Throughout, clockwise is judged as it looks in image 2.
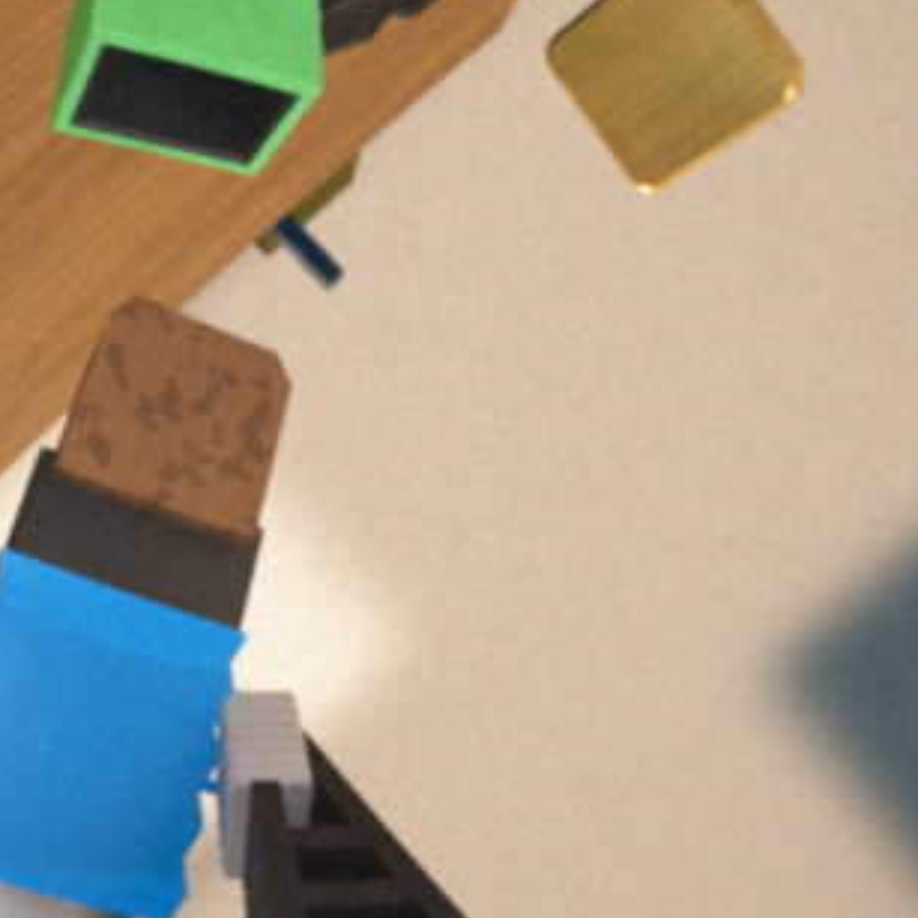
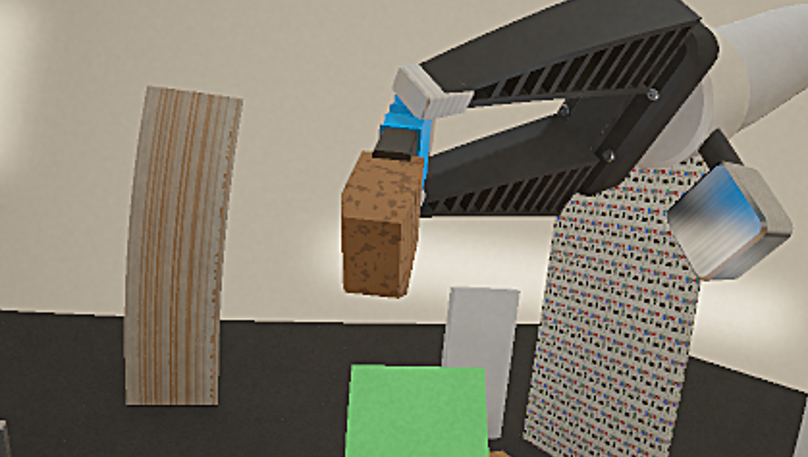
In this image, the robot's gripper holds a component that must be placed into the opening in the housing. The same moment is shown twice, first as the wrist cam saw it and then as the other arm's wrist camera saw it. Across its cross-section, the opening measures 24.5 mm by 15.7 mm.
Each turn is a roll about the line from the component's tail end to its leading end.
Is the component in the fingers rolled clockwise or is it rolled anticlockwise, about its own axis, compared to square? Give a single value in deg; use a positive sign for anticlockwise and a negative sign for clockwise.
16
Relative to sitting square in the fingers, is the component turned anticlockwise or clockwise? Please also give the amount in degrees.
16 degrees anticlockwise
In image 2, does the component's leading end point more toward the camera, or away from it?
toward
